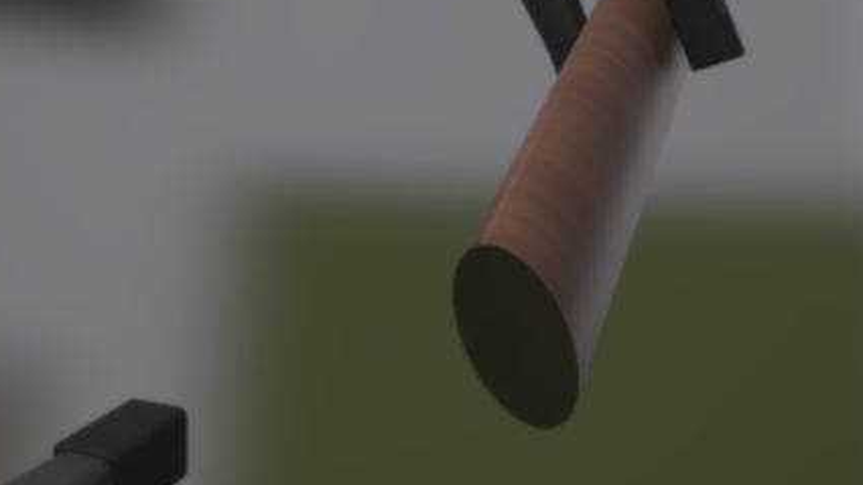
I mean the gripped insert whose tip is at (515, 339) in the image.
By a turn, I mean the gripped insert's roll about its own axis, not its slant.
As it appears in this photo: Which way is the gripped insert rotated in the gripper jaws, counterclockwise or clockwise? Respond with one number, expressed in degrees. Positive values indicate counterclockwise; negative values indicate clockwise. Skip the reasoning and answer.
-18
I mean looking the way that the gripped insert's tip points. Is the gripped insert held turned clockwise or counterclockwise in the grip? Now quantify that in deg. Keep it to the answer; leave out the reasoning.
counterclockwise, 18°
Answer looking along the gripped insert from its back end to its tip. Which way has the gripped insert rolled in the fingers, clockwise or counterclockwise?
counterclockwise
